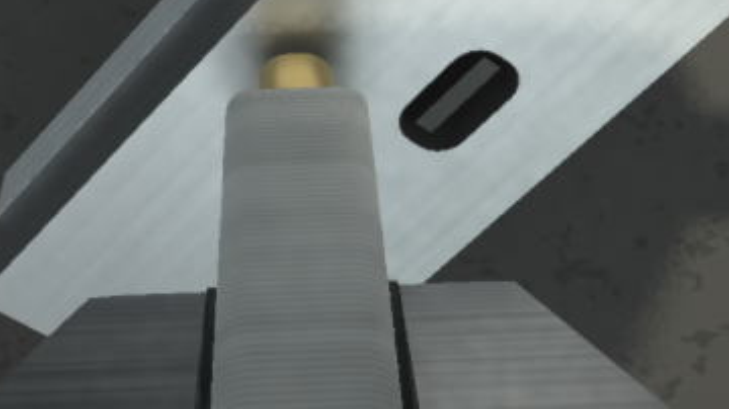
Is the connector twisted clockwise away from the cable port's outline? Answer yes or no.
No

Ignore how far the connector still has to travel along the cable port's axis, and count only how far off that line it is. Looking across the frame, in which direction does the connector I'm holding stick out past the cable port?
To the left.

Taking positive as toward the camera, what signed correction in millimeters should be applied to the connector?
-2.3 mm
